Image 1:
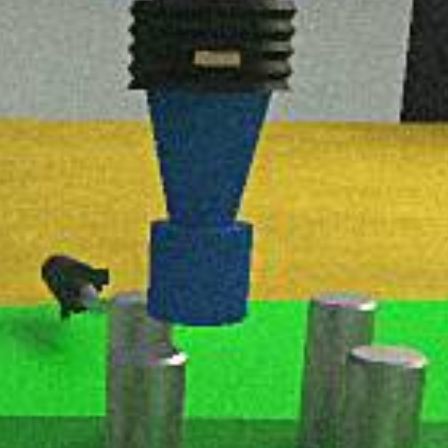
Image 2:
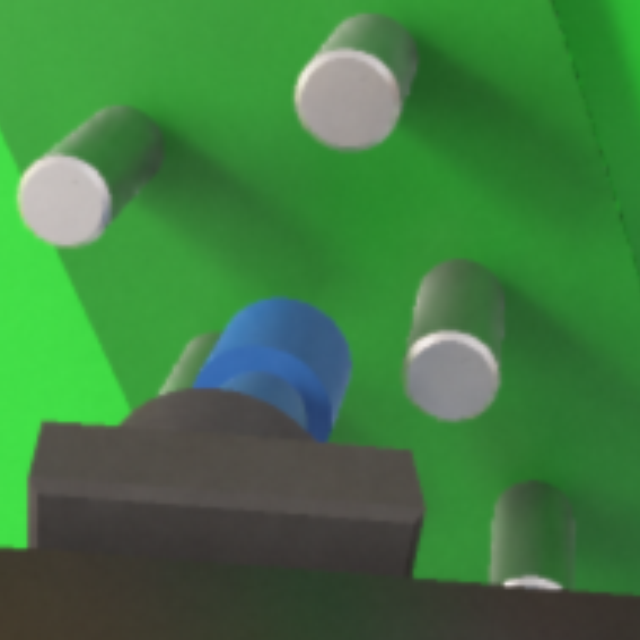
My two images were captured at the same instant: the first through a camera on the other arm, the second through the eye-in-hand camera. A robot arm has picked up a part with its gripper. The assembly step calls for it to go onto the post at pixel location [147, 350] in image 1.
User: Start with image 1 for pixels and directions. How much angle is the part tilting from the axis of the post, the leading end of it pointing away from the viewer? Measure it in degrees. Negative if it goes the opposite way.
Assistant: -1.4

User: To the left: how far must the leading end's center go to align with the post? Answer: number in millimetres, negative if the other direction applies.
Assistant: 9.6

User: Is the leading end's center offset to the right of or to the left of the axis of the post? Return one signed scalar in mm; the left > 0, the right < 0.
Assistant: -9.6

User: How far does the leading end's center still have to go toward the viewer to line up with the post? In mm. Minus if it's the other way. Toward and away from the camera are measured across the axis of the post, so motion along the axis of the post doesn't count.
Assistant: 23.7

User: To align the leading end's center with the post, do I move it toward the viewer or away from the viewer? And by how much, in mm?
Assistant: toward, 23.7 mm

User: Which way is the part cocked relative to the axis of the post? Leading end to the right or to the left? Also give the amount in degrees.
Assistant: left, 0.2 degrees
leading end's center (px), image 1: (197, 315)
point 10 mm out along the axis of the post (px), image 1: (148, 298)
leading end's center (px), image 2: (285, 360)
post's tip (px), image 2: (449, 380)
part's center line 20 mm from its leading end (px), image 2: (258, 417)
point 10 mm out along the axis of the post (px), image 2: (445, 408)
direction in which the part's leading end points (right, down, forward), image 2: [0.24, -0.54, 0.80]
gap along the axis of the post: 1.4 mm
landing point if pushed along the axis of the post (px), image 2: (287, 356)
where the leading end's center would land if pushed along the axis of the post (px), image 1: (196, 322)
